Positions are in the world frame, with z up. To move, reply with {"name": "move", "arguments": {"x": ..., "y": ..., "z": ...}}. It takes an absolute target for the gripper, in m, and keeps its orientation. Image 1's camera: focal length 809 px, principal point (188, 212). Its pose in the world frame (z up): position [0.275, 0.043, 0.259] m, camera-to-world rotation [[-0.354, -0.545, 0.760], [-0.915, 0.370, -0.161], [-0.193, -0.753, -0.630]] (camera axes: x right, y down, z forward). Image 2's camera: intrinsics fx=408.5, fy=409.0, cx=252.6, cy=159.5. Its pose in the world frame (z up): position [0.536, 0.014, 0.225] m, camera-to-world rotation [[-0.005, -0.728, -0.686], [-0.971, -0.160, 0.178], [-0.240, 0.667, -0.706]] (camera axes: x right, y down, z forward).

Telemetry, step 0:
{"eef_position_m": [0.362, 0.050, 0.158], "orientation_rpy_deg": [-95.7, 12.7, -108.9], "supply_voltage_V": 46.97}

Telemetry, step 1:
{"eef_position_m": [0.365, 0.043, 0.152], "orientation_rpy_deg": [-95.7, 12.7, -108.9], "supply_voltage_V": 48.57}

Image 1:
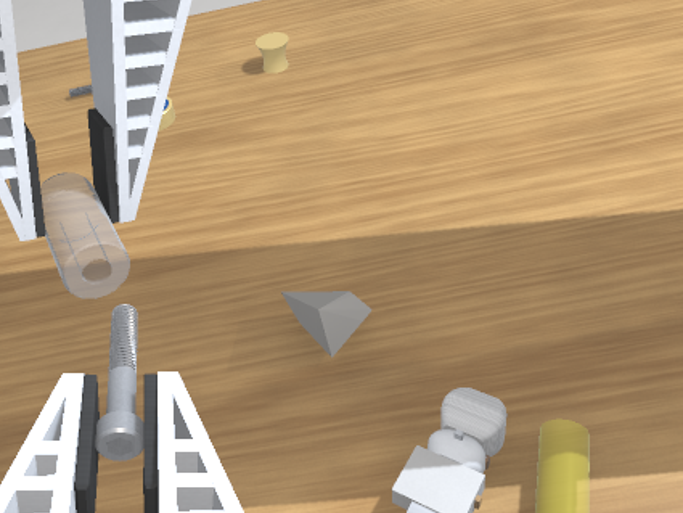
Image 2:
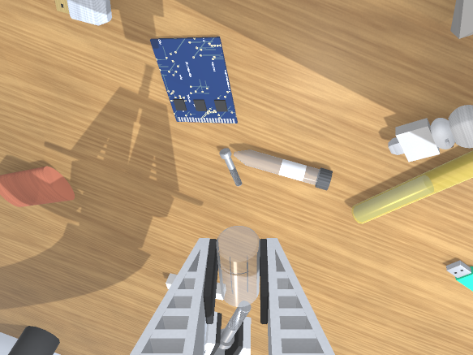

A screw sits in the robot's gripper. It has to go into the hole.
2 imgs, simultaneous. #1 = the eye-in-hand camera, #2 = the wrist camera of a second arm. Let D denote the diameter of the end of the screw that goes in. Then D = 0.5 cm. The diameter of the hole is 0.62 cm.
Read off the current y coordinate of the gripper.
0.043
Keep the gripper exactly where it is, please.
{"name": "move", "arguments": {"x": 0.365, "y": 0.043, "z": 0.152}}
